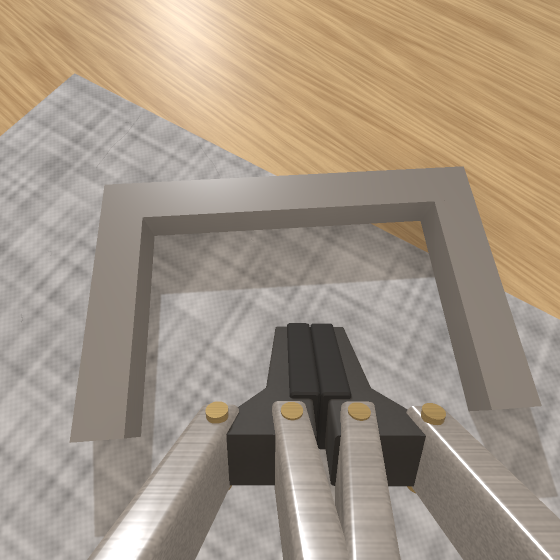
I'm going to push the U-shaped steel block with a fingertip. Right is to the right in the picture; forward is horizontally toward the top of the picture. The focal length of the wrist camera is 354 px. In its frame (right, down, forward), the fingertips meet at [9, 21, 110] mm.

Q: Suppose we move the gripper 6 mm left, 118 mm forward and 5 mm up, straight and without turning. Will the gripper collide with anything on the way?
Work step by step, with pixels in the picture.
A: Path of the gripper's tip: [308, 347] to [287, 63]
Height above the table: 9 mm to 14 mm
After 45 mm, a finger hits the U-shaped steel block at [269, 210].
Answer: Yes.
